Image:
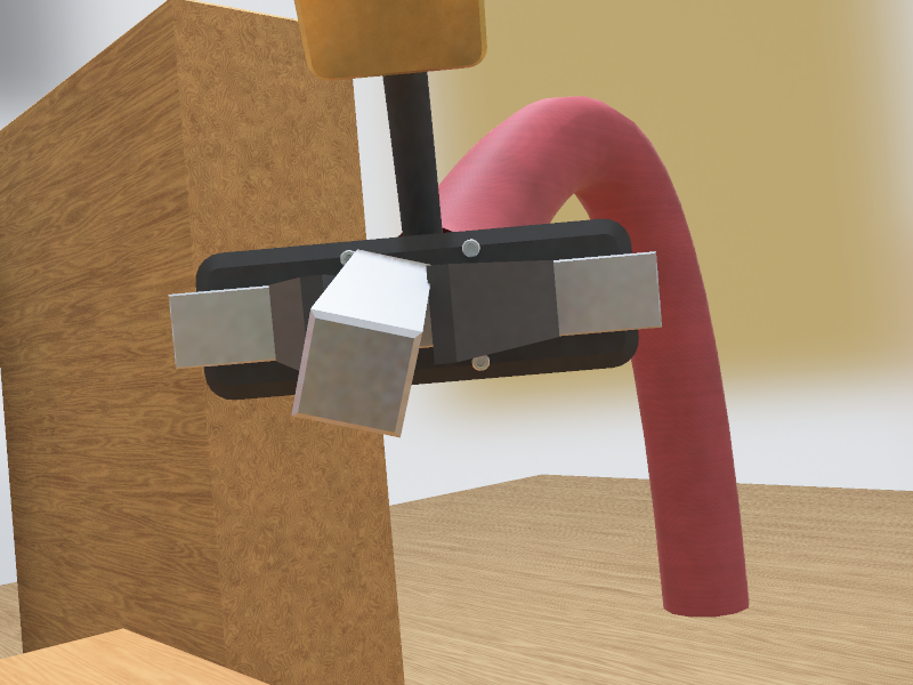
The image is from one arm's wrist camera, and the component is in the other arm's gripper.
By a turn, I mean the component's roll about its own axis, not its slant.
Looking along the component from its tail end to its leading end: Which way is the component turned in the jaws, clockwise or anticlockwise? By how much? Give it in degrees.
Anticlockwise, 17 degrees
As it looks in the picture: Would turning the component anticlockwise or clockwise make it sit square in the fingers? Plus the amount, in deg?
Anticlockwise, 17 degrees
